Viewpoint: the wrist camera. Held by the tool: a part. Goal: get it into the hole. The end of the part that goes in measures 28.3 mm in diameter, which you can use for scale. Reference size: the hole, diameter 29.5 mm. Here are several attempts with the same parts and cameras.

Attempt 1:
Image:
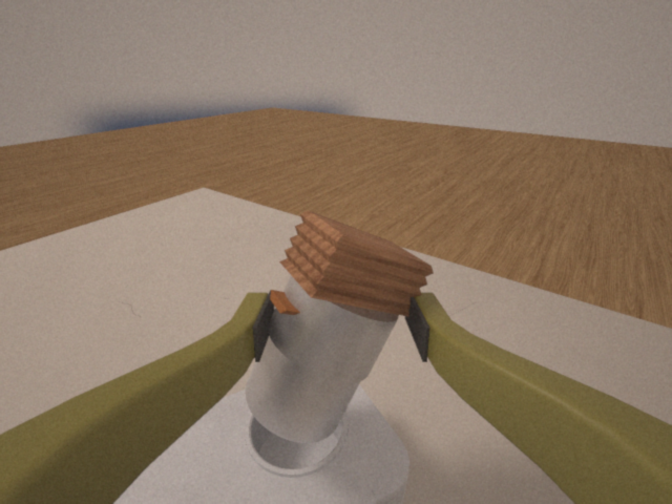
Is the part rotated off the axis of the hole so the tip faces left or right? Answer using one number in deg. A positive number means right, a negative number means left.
-27.2

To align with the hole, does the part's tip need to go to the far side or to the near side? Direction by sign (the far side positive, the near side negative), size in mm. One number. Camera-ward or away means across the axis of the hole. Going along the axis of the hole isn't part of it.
6.0

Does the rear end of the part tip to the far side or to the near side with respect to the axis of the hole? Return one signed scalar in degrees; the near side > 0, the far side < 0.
-12.4

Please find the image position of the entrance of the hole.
(297, 421)

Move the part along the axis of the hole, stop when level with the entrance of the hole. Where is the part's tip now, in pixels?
(294, 439)

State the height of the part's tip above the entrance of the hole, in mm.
16.1 mm

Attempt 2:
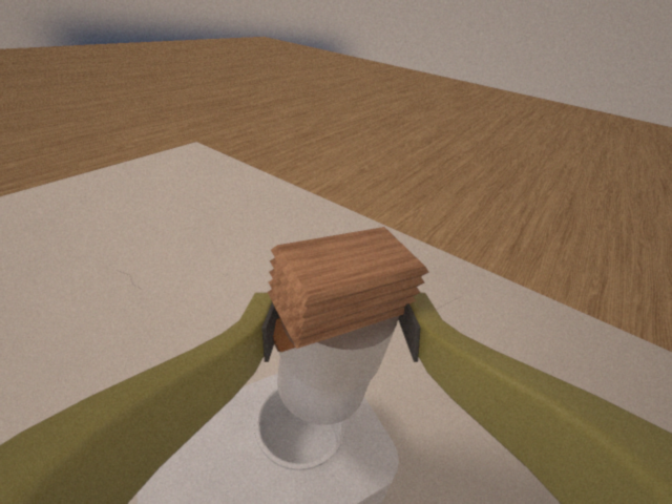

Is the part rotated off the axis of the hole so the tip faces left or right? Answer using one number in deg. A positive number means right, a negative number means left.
-4.1

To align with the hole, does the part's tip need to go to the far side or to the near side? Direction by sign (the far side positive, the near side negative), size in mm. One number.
-0.4

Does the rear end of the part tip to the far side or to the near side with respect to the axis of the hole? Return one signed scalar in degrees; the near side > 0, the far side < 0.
-0.7

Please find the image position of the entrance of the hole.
(301, 418)

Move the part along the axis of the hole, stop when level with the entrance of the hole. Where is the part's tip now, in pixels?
(316, 418)

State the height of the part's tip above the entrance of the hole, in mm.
22.6 mm

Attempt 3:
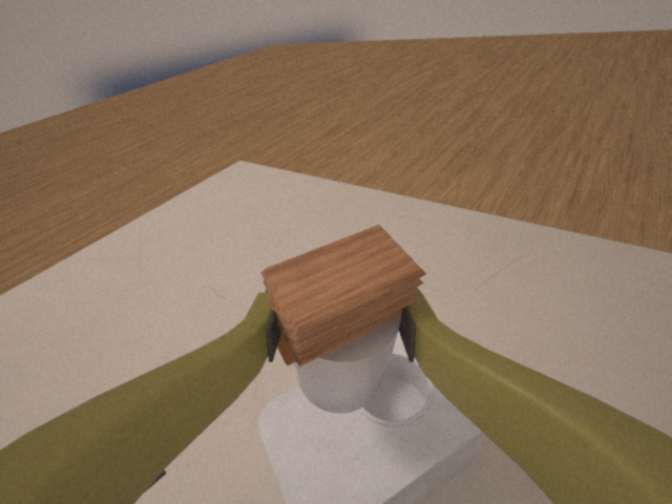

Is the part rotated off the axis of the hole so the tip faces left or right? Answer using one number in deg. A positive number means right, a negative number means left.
-7.6

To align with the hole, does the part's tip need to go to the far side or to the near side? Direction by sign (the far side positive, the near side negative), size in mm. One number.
9.3

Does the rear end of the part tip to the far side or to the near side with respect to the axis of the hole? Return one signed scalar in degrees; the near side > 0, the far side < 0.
8.2

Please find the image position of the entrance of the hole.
(391, 384)

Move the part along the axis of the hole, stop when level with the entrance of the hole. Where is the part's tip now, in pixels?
(348, 411)

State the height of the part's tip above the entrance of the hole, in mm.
27.4 mm

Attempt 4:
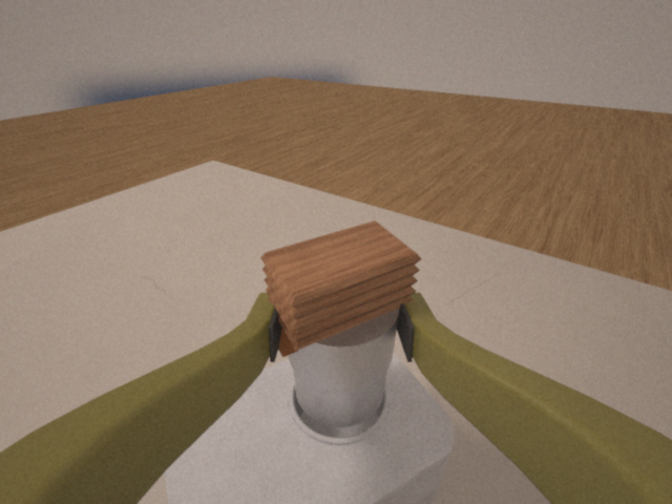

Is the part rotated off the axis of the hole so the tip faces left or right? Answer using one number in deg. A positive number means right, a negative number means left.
-0.6

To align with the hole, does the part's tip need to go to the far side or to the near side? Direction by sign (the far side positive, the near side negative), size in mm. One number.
-0.2

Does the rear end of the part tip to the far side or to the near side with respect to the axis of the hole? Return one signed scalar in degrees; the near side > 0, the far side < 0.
2.0

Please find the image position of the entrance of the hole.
(339, 392)

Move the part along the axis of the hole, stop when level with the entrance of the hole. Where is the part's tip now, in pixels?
(339, 391)

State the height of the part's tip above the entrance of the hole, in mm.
2.7 mm

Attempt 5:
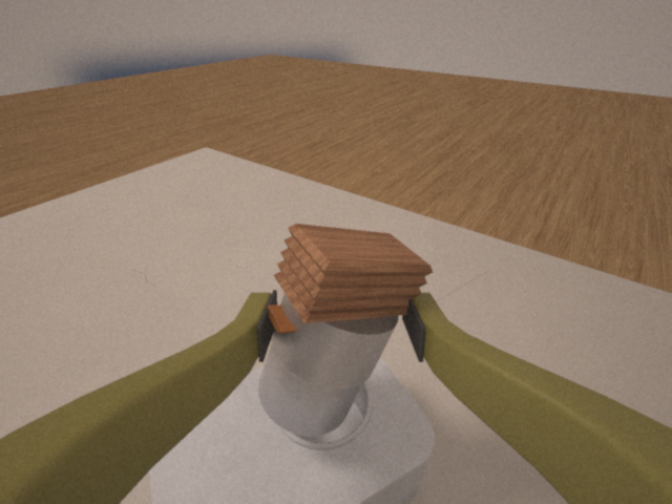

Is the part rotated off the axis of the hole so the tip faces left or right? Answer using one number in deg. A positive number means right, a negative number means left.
-20.2

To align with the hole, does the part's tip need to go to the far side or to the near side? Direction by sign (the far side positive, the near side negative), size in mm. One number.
4.6

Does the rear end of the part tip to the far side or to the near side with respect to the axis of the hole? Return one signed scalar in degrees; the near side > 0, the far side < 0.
-9.5

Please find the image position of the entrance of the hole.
(323, 396)

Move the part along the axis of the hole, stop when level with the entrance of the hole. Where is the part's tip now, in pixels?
(304, 411)

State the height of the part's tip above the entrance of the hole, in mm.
8.7 mm

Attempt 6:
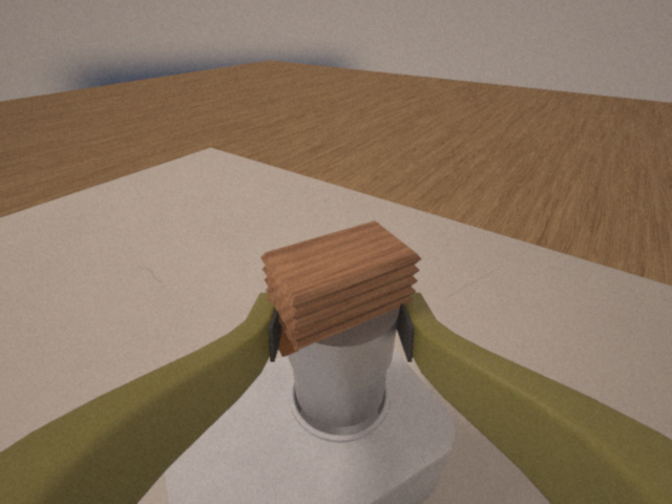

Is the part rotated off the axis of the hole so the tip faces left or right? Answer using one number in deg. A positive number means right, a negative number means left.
0.0

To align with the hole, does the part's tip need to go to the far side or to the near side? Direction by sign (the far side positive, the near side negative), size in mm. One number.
0.0

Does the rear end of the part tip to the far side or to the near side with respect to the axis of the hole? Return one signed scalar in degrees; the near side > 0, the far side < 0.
0.0

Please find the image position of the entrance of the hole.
(339, 388)

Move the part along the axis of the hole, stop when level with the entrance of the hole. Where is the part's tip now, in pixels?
(339, 388)

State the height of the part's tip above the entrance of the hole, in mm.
1.2 mm

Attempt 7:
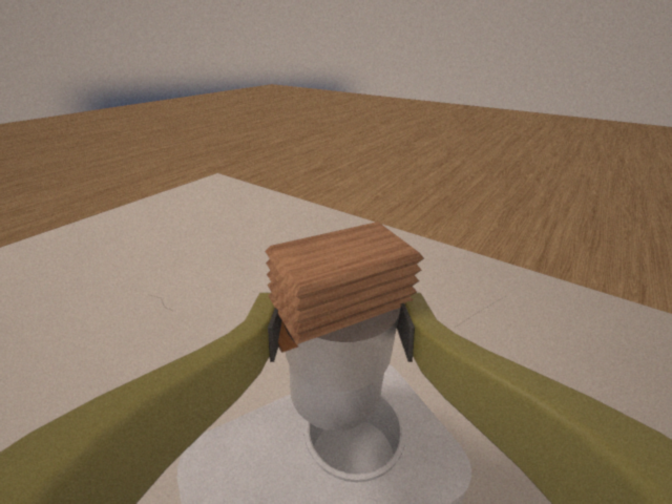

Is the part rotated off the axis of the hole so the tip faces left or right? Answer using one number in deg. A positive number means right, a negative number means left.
-2.5

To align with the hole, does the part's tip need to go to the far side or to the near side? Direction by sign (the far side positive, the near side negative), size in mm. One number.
-3.9

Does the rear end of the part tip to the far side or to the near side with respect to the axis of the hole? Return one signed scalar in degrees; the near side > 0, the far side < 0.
-0.1

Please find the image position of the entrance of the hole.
(354, 425)

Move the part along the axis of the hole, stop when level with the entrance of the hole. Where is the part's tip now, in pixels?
(335, 413)

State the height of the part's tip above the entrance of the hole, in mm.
12.1 mm

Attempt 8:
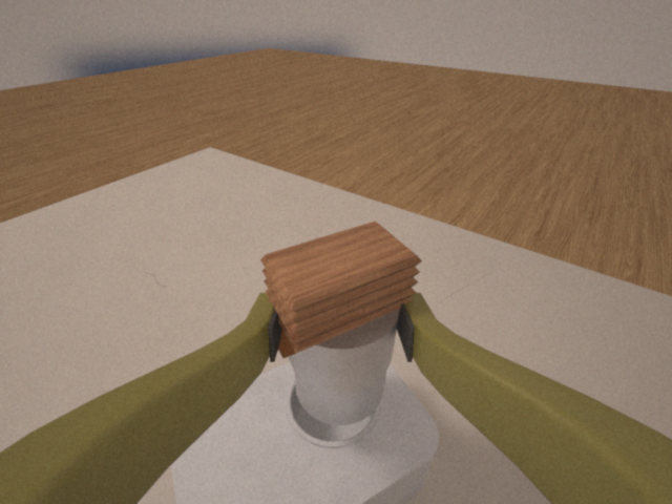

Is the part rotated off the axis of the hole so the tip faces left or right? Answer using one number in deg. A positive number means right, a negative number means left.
0.0

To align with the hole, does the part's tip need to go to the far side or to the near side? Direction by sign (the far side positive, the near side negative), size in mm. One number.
2.2

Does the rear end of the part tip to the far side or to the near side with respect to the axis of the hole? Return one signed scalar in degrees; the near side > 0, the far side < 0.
0.0

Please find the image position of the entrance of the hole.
(333, 397)

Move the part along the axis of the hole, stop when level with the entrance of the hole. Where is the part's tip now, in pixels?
(339, 403)

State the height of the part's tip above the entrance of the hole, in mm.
11.3 mm
